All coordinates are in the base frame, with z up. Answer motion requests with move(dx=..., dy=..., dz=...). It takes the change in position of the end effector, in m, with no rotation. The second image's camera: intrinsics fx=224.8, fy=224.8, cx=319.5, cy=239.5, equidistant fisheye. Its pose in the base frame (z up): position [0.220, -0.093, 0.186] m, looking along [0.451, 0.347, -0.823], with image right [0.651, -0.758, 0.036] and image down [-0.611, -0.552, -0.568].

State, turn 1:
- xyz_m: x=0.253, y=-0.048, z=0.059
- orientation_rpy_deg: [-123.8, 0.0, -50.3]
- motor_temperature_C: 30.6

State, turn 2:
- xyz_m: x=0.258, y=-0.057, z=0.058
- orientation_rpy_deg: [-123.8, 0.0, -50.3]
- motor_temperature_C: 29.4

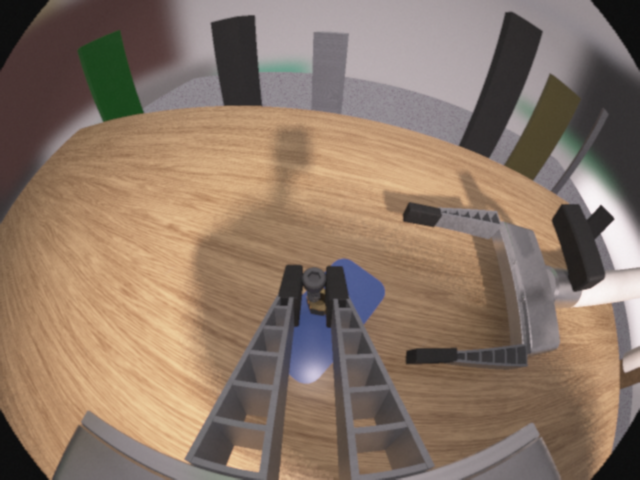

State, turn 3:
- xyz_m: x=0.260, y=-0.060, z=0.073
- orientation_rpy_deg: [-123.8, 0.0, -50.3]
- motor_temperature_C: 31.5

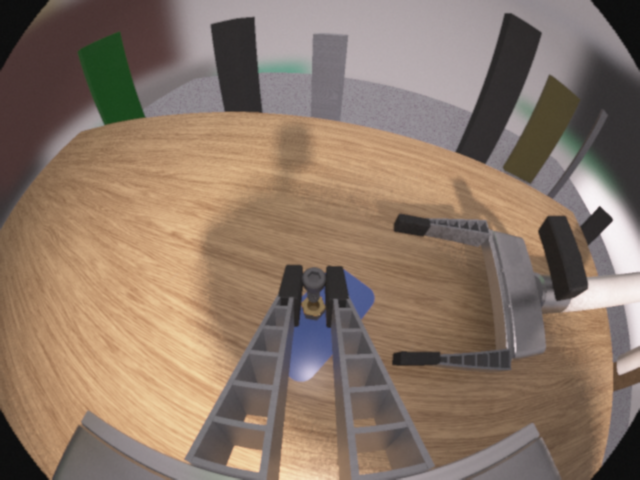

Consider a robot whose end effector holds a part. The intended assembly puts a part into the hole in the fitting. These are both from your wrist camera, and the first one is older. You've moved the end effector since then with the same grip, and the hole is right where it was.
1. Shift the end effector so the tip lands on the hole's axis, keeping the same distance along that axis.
move(dx=0.000, dy=0.000, dz=0.000)

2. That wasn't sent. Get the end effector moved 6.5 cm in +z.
move(dx=0.000, dy=0.000, dz=0.065)

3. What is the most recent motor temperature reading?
31.5 C
